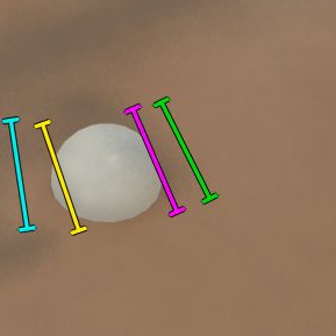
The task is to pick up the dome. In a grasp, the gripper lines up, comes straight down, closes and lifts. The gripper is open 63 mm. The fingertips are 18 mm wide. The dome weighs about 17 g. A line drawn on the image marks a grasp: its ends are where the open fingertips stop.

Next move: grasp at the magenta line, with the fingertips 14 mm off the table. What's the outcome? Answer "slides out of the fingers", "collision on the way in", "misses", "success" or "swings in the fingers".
slides out of the fingers
